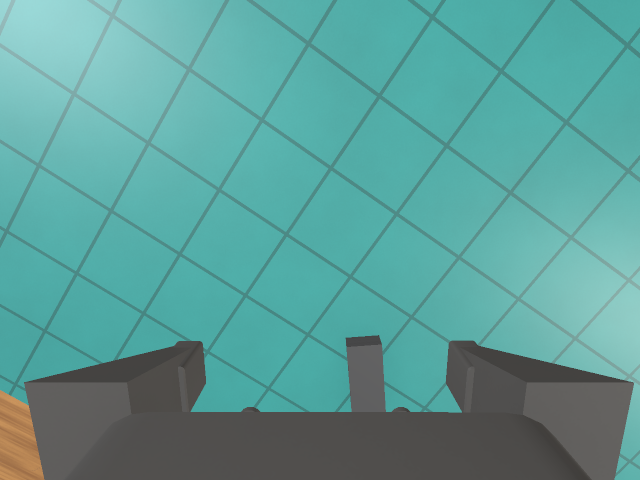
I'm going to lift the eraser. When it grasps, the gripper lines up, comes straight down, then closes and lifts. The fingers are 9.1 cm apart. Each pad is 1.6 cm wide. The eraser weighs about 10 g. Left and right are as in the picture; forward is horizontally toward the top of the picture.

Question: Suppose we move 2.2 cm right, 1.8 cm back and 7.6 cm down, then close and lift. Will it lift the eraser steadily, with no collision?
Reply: No.

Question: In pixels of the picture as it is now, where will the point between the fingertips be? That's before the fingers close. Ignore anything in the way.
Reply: [360, 319]

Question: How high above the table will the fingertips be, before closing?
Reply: 0.7 cm

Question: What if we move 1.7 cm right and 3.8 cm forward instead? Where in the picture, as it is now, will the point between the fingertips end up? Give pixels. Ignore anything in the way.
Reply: [373, 266]

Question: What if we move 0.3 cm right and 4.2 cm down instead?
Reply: [331, 315]
